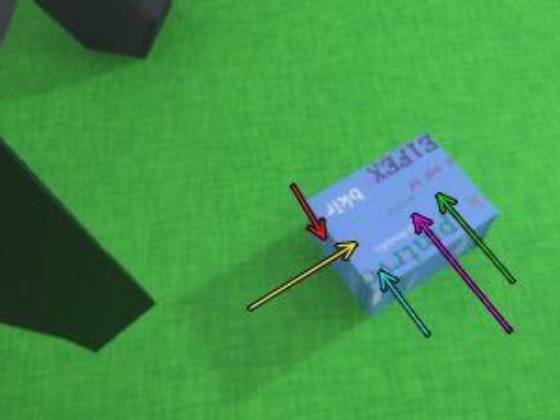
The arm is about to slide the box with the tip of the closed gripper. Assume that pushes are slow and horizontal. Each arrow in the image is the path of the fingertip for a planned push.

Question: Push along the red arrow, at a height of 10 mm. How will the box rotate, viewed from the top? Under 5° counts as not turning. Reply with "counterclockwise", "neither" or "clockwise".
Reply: counterclockwise
